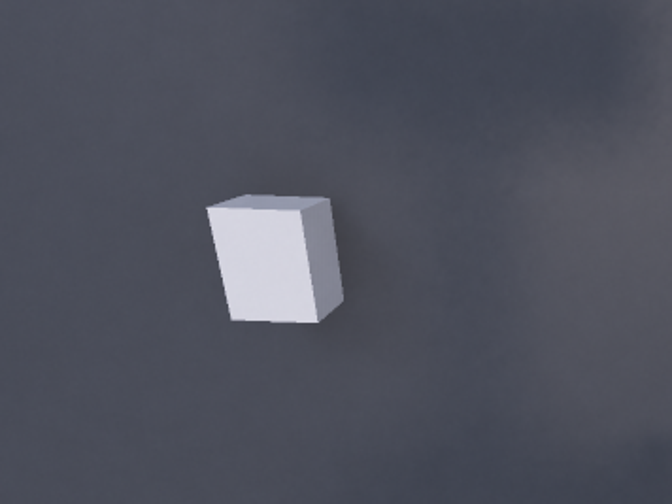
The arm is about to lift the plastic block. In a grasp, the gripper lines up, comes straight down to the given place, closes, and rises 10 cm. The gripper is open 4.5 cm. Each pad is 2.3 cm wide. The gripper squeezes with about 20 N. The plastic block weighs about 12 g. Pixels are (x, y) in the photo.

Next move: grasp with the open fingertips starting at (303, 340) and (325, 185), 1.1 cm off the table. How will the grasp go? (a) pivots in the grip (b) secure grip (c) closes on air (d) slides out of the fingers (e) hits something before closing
b
